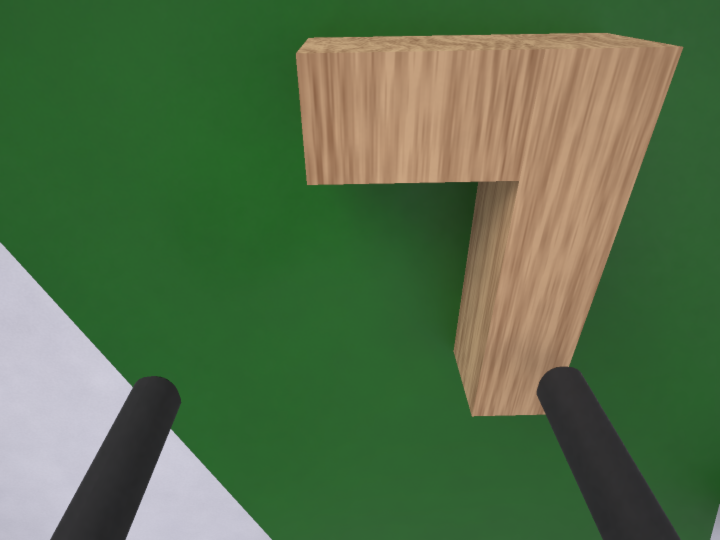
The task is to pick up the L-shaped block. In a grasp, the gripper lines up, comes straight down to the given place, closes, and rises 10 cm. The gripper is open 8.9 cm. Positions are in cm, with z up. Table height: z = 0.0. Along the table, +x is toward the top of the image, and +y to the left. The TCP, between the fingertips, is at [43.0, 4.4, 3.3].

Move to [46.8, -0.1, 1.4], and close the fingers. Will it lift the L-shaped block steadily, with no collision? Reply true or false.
true

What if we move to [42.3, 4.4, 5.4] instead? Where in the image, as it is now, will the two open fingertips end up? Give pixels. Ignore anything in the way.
[157, 482] and [562, 472]

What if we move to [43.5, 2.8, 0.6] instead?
[261, 305] and [558, 299]

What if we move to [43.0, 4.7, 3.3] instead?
[165, 390] and [520, 382]
